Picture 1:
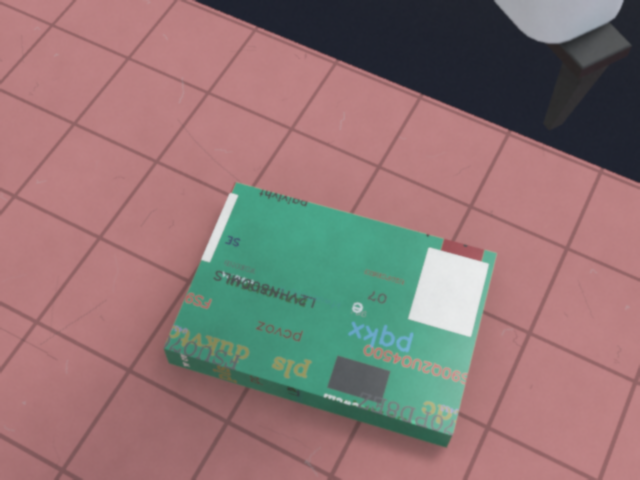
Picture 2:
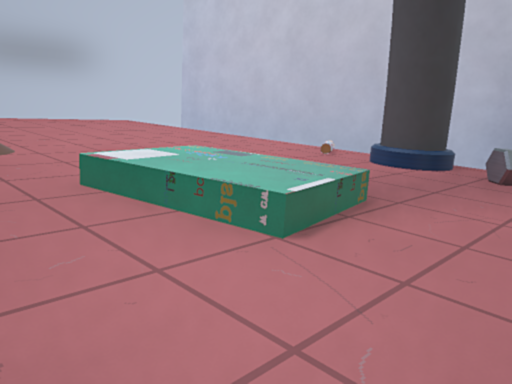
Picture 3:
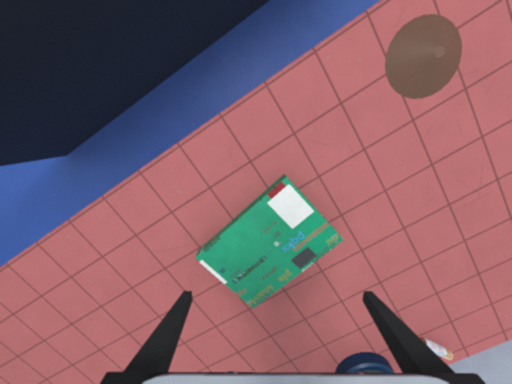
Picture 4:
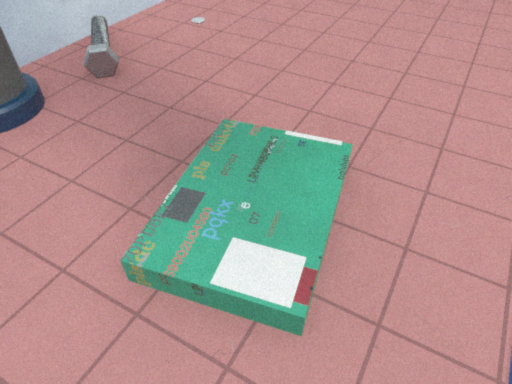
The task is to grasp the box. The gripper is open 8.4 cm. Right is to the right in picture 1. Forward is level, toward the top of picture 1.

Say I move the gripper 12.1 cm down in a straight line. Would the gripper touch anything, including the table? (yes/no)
no
